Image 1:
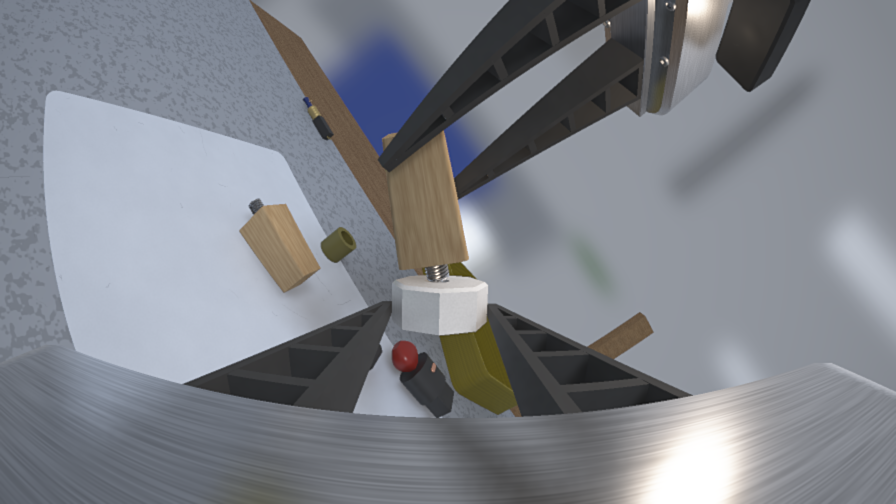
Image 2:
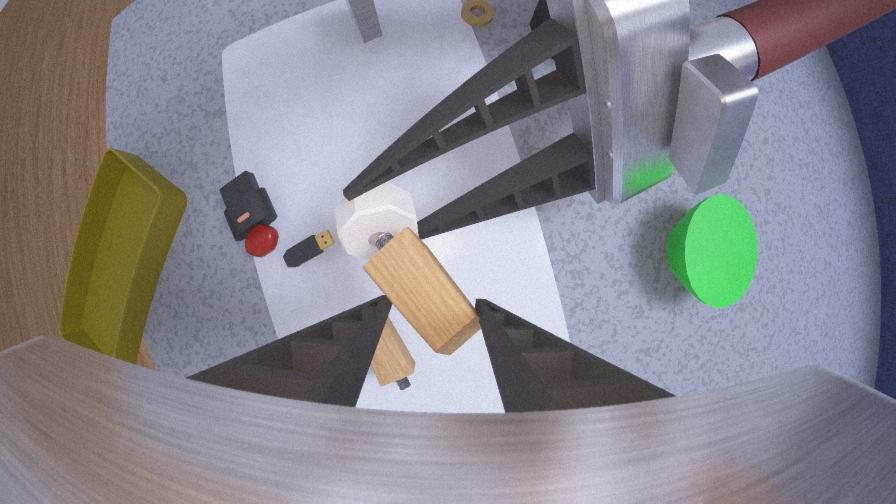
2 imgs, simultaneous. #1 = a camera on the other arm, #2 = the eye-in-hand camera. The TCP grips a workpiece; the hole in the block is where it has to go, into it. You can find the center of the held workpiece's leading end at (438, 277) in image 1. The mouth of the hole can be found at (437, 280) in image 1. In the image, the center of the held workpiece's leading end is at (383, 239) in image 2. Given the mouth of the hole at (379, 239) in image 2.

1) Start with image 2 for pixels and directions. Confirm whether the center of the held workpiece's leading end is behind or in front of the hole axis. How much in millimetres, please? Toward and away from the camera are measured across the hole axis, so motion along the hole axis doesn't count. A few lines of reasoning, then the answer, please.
Image 2: tip at (383, 239), hole at (379, 239)
Image 1: tip at (438, 277), hole at (437, 280)
Let g be the gap along the axis, d the offset away from image 2's camera, and s the offset to the right in image 2
s ≈ 2.0 mm
In image 2 it looks 0.6 mm out along the axis: 0.78 g + 0.63 d = 0.6
In image 1 it looks 0.4 mm across the axis (right is positive): -0.91 d - 0.41 s = 0.4
Solving: g = 1.9 mm, d = -1.3 mm
Final answer: In front, 1.3 mm
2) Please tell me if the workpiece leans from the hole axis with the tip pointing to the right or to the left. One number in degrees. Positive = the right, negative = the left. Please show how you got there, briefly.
Tip at (383, 239)
50 mm back along its center line: (444, 316)
If it were straight, that would be at (404, 332)
The difference has a component of 44.0 px to the right
At about 2.38 px/mm, that's 44.0 / 2.38 = 18.5 mm
Its tail end leans asin(18.5 / 50) = 22° that way, so its tip points to the left
Final answer: -22
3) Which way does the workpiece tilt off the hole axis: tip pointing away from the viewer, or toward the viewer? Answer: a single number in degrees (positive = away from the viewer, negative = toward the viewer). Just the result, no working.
-1
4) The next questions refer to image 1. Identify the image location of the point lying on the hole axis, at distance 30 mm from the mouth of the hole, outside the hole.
(438, 211)
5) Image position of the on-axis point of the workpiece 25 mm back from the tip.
(428, 222)
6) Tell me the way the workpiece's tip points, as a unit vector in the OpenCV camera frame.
[0.14, 0.91, 0.40]
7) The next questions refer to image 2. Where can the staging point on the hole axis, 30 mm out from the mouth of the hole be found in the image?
(389, 290)
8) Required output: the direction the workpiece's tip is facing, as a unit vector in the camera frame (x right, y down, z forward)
[-0.60, -0.67, 0.44]
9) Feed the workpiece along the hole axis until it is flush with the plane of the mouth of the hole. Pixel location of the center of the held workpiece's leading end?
(382, 236)
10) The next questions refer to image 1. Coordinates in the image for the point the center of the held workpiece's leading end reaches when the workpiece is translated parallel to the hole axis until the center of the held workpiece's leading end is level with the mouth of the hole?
(438, 281)
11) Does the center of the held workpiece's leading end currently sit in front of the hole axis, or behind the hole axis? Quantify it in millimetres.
In front, 2.3 mm
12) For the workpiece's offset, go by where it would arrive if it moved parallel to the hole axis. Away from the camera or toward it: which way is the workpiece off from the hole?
toward
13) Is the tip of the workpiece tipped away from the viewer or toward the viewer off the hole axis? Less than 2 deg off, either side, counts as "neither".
Away
